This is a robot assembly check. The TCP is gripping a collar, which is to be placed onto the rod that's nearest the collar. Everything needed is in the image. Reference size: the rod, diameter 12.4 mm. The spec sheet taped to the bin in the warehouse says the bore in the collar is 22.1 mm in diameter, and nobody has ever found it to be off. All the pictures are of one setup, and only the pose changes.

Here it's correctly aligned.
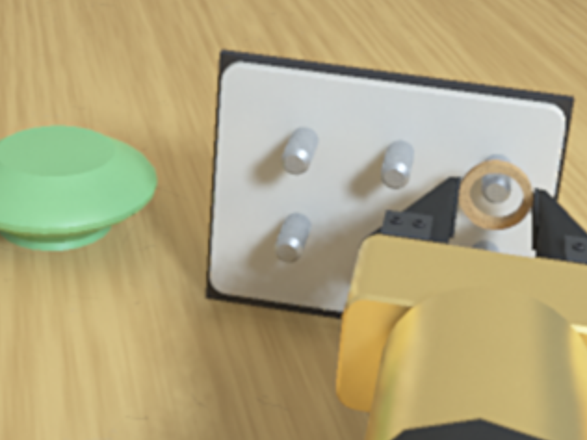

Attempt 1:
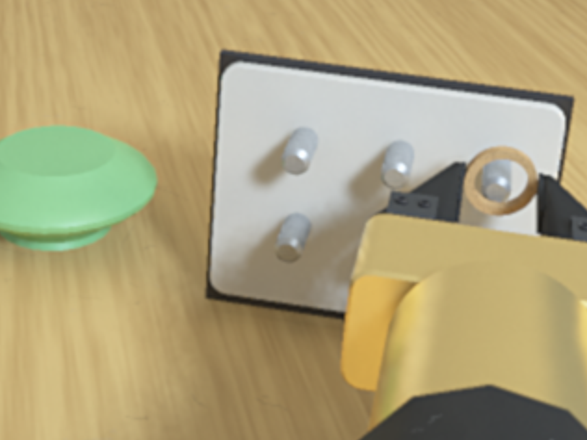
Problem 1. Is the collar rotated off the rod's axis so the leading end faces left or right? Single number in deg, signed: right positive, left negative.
-7
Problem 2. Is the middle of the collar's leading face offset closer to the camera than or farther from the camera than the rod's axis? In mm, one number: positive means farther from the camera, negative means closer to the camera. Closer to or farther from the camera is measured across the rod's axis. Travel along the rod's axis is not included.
-7.6
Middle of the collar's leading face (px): [500, 178]
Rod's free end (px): [496, 192]
